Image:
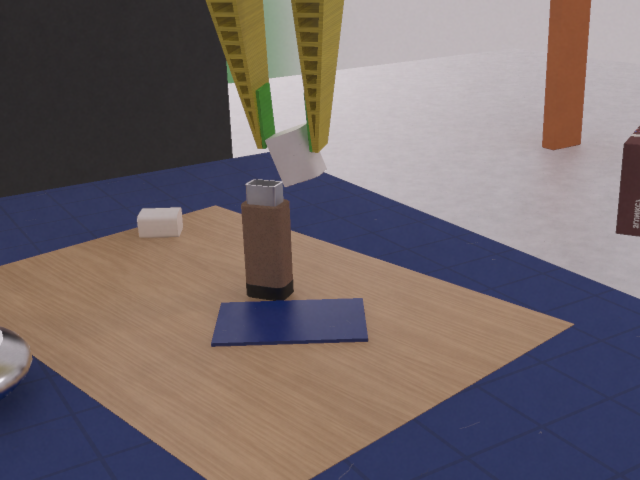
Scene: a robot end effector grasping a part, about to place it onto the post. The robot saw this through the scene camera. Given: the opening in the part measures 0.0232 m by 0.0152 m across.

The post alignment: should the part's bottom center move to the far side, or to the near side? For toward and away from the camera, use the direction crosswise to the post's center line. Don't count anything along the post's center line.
Far side

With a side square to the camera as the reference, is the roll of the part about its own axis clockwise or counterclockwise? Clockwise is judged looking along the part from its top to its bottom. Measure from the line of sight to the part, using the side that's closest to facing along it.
Clockwise

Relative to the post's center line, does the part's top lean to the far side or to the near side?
Far side

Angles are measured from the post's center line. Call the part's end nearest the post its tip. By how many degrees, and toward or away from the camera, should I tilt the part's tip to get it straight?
6.3 degrees, away from the camera.

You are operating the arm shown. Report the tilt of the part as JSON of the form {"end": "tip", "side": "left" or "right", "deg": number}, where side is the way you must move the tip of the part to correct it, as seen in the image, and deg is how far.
{"end": "tip", "side": "left", "deg": 20.1}

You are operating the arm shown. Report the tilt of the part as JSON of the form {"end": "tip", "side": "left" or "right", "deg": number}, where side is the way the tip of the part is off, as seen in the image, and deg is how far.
{"end": "tip", "side": "right", "deg": 20.1}
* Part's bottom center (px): (305, 177)
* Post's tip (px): (264, 183)
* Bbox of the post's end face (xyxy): [244, 179, 283, 187]
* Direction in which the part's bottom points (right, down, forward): [0.38, 0.90, 0.23]
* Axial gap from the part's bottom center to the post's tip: 5 mm
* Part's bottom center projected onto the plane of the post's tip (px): (306, 185)
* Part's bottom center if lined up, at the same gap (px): (263, 175)
